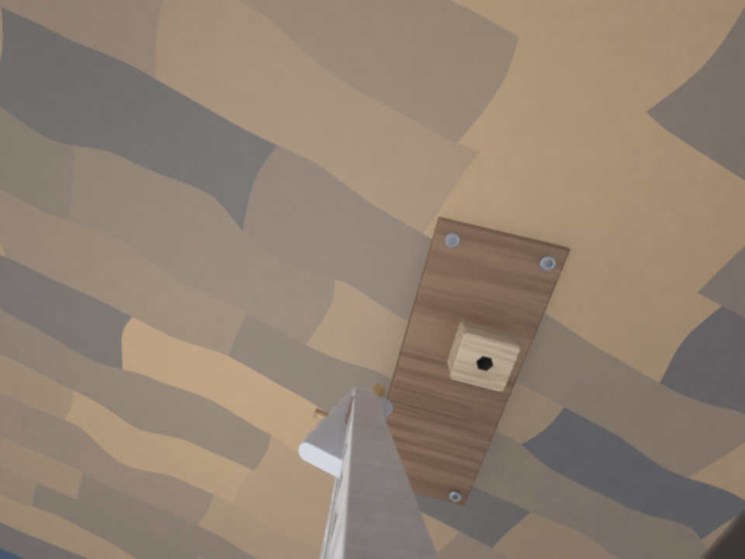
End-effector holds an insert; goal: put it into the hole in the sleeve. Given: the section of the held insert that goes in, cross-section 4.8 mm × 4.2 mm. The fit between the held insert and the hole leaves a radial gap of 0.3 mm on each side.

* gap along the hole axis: 6.9 mm
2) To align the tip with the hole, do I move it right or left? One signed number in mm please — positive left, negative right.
-33.0
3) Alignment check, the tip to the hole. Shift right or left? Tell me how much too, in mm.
right, 33.0 mm
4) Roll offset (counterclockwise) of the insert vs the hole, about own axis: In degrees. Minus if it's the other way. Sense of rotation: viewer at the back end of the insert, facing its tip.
0
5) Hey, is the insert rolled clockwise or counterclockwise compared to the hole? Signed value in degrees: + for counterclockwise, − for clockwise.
0
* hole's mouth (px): (484, 363)
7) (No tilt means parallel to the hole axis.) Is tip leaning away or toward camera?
away
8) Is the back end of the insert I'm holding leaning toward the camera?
Yes.
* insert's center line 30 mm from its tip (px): (335, 445)
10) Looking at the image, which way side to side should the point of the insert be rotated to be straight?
Left
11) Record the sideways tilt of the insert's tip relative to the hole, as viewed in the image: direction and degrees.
Right, 12°
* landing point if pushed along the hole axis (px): (380, 378)
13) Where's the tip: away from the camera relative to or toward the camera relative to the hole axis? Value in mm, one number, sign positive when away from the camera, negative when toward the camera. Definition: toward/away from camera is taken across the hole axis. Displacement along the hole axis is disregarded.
3.0
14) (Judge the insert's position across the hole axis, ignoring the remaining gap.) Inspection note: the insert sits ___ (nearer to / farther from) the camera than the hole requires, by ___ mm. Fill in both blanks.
Farther from, 3.0 mm
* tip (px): (378, 390)
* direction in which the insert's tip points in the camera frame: [0.33, -0.12, 0.93]
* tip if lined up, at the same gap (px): (489, 375)
